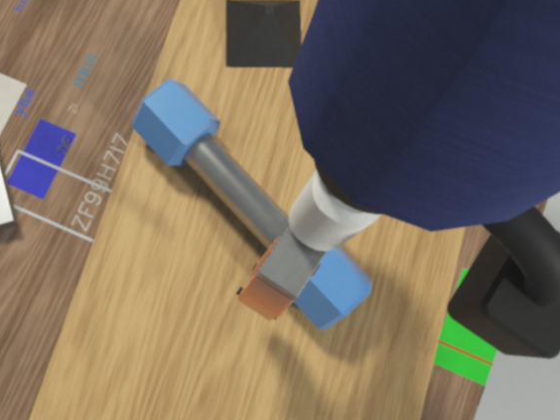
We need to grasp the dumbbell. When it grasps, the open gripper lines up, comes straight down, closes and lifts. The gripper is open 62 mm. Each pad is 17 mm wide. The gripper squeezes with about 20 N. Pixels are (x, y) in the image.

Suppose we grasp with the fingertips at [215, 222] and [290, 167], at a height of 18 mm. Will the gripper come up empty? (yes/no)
no
